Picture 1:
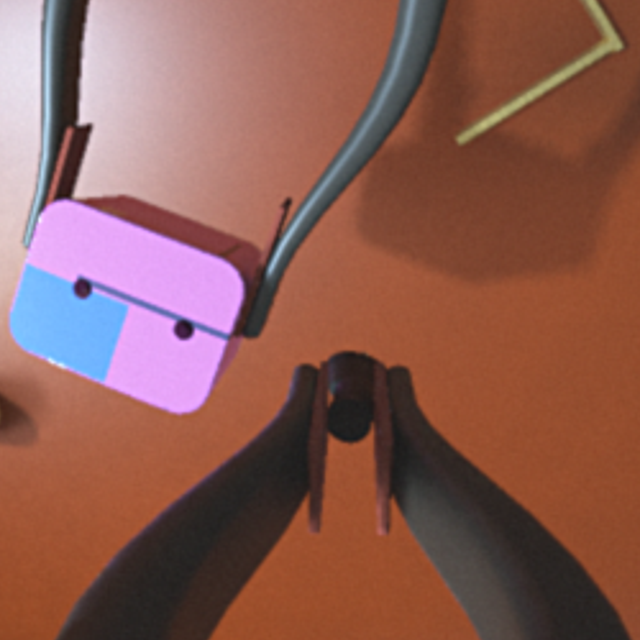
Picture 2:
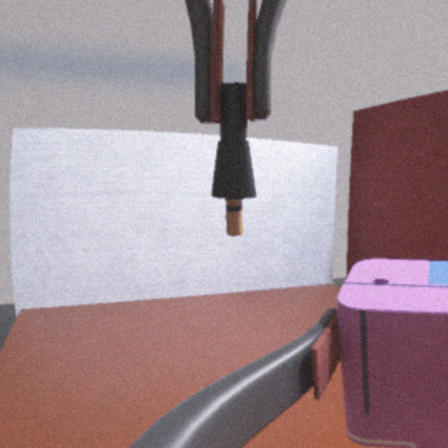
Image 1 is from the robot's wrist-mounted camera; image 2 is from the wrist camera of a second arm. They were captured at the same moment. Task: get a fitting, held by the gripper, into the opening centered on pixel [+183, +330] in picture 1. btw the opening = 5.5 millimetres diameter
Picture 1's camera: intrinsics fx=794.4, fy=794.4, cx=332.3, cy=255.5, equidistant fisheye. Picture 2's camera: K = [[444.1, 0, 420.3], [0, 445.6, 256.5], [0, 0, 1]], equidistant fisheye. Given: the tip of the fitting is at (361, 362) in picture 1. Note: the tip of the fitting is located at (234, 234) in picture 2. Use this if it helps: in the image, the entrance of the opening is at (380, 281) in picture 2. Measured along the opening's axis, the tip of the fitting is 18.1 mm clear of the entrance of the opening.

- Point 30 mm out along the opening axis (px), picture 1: (154, 356)
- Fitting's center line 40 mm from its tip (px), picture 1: (351, 414)
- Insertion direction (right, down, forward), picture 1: [0.03, -0.10, 0.99]
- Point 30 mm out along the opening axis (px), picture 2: (380, 188)
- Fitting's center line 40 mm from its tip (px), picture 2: (234, 98)
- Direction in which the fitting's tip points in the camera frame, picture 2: [-0.07, 0.95, 0.31]
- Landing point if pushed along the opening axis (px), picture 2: (241, 290)
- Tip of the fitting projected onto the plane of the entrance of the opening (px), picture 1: (361, 345)
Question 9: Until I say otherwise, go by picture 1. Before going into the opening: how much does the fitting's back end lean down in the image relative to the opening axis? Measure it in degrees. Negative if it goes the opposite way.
0
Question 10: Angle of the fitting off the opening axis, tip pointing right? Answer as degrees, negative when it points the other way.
+3
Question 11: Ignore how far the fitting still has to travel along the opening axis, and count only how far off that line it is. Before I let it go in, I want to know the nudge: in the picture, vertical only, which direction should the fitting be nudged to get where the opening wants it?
Up
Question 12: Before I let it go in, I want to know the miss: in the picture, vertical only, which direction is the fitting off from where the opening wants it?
Down
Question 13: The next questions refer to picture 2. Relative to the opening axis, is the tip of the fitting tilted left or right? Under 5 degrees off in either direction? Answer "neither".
neither
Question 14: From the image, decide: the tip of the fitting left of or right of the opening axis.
Left
